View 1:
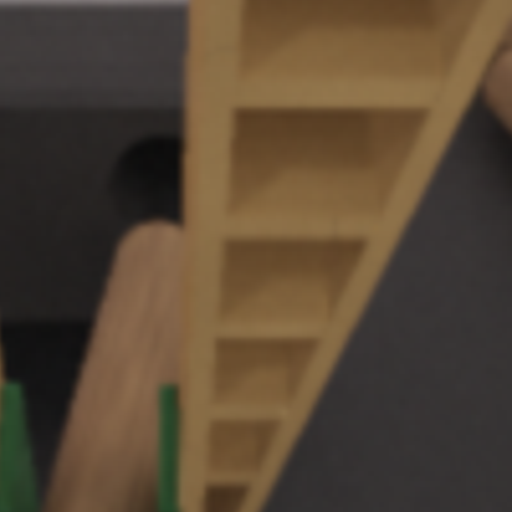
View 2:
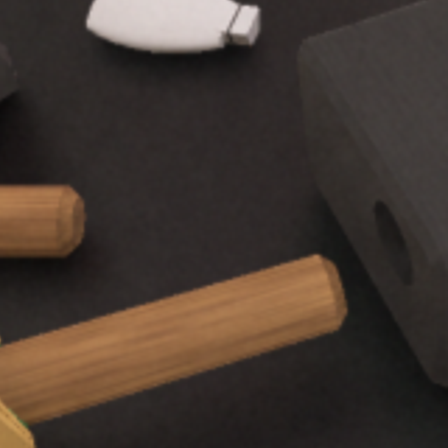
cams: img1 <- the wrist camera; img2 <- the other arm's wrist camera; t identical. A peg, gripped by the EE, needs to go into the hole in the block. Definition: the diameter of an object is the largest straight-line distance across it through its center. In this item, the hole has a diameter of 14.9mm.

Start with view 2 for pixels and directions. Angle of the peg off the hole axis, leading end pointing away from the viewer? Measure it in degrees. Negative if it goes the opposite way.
-5

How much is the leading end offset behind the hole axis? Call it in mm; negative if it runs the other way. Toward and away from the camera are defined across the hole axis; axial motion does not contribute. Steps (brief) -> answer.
View 2: leading end at [339, 288], hole at [393, 243]
View 1: leading end at [163, 257], hole at [162, 186]
Let g be the gap along the axis, d the offset away from view 2's camera, and s the offset downward in view 2
s ≈ 3.4 mm
In view 2 it looks 10.6 mm out along the axis: 0.97 g + 0.24 d = 10.6
In view 1 it looks 0.0 mm across the axis (right is positive): -0.61 d + 0.8 s = 0.0
Solving: g = 9.8 mm, d = 4.5 mm
Answer: 4.5

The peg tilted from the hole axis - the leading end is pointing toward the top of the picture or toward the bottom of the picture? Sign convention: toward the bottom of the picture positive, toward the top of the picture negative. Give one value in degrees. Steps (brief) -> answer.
Leading end at [339, 288]
30 mm back along its center line: [149, 345]
If it were straight, that would be at [155, 363]
The difference has a component of 19.3 px toward the top of the picture
At about 6.57 px/mm, that's 19.3 / 6.57 = 2.9 mm
Its tail end leans asin(2.9 / 30) = 6° that way, so its leading end points toward the bottom of the picture
Answer: 6
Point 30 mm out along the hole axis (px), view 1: [163, 299]
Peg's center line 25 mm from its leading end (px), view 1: [138, 360]
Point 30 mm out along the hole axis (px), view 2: [213, 315]
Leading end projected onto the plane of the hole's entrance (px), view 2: [394, 265]
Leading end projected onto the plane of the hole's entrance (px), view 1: [162, 223]
